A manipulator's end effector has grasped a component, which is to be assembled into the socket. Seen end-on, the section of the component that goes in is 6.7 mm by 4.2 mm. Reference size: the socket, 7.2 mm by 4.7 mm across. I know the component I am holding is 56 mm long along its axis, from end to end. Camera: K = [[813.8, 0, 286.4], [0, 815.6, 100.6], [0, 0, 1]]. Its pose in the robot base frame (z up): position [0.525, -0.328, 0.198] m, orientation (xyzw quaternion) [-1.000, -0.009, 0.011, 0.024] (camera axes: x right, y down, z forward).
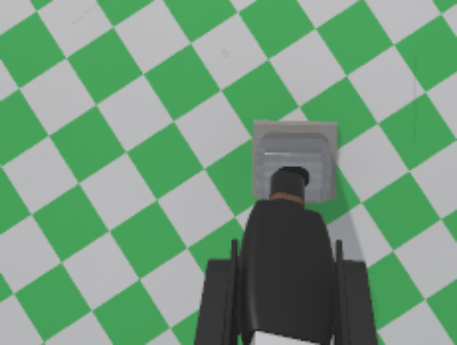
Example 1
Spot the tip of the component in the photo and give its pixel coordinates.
[287, 180]
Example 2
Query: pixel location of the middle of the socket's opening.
[292, 177]
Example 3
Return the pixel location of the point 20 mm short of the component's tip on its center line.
[286, 250]
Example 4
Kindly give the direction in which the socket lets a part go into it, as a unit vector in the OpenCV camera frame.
[0.02, -0.04, 1.00]
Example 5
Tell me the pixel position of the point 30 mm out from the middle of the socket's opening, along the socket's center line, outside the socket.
[289, 201]
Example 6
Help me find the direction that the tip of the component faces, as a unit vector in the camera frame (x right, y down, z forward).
[0.01, -0.52, 0.85]
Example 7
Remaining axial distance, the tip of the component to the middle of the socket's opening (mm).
Hard to tell when looking along the axis: about 2 to 20 mm. A side view would help.
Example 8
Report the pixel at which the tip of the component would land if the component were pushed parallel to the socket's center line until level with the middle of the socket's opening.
[288, 173]
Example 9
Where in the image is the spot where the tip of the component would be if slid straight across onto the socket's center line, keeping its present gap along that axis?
[291, 184]
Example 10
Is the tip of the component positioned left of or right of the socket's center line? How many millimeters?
1 mm left
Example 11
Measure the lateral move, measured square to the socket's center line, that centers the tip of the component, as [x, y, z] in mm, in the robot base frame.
[0.9, -0.8, -0.1]
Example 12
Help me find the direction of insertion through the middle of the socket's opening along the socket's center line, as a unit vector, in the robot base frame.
[0.00, 0.09, -1.00]
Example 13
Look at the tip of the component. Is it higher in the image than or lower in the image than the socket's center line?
higher
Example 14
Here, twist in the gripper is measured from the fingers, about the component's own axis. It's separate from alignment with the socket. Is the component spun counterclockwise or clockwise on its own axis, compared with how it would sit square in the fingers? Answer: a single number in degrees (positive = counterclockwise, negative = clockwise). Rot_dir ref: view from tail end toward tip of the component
-16
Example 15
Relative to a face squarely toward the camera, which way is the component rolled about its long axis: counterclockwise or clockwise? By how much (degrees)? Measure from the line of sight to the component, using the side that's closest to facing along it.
16 degrees clockwise
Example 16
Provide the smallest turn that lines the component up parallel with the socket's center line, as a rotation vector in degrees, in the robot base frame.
[-29, -1, 0]
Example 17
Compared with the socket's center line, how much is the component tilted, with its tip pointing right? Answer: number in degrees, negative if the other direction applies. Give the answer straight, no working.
-1
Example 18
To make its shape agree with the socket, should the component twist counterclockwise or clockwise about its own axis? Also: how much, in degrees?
16 degrees counterclockwise
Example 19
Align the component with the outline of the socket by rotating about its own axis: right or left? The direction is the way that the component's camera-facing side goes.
left
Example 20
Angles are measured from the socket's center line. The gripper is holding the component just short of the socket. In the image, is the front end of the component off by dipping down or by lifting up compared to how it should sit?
up
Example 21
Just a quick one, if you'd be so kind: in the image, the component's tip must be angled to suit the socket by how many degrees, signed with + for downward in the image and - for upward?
+29°
